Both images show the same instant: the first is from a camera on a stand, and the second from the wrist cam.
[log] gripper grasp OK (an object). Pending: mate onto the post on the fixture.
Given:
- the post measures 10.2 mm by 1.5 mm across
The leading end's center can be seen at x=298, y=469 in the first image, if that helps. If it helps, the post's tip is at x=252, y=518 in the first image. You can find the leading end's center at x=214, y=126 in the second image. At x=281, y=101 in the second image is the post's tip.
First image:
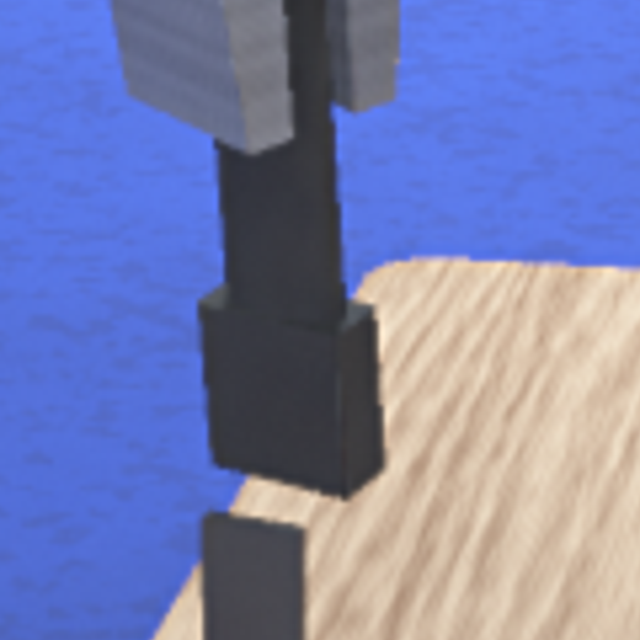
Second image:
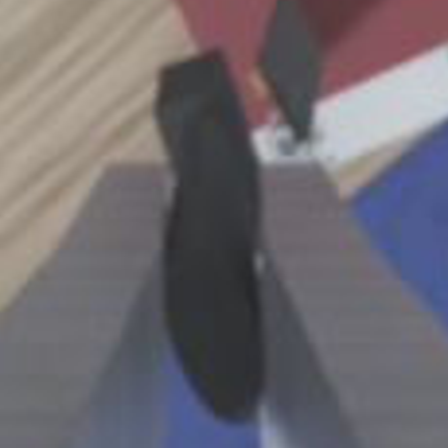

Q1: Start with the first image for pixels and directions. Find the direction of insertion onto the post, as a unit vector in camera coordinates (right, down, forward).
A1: [0.01, 0.93, 0.37]

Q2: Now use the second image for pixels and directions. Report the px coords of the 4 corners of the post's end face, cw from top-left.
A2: x=253, y=61, x=266, y=56, x=310, y=141, x=297, y=147

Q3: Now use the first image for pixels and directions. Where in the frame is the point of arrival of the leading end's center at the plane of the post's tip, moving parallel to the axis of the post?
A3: x=298, y=496

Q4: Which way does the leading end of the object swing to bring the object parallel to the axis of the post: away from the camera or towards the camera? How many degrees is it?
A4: 8° towards

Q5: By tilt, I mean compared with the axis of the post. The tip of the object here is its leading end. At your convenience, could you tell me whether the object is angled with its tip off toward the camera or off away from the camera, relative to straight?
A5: Away

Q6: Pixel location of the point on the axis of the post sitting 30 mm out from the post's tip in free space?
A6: x=250, y=209

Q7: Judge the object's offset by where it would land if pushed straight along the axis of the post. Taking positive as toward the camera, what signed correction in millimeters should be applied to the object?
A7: +6 mm

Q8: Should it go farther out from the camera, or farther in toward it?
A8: Farther in toward the camera, 6 mm.

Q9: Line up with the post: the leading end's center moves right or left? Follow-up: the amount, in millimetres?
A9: 4 mm left

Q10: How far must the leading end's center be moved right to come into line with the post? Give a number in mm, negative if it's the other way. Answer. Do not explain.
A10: -4

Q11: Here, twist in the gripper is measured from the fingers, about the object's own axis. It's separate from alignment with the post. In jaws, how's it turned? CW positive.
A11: -19°

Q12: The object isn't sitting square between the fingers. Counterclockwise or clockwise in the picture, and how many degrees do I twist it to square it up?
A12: Clockwise, 19°

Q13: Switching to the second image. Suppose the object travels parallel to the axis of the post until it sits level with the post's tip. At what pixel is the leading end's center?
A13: x=217, y=117

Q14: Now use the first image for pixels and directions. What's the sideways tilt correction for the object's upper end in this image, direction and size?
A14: Right, 4°

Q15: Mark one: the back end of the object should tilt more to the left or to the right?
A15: right

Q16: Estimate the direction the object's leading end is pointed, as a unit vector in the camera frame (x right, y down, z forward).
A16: [0.07, 0.87, 0.49]

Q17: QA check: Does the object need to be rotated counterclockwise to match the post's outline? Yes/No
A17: Yes

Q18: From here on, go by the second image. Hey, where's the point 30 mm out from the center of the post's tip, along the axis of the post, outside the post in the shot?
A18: x=251, y=219

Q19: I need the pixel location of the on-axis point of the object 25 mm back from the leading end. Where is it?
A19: x=214, y=207
